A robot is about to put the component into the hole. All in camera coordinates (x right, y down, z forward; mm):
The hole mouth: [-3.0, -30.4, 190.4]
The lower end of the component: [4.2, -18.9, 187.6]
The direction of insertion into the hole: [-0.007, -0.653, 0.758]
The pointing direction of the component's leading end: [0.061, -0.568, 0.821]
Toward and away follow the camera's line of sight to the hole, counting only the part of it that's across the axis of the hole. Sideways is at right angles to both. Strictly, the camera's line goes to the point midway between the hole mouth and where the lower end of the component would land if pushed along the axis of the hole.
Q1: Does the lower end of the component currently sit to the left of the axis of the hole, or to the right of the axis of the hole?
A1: right
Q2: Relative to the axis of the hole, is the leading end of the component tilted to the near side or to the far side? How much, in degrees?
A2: far side, 6 deg
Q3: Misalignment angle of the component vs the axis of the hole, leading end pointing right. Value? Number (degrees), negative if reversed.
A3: 4
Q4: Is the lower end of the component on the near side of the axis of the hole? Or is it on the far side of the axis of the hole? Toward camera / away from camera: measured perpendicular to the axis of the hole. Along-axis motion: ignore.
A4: far side
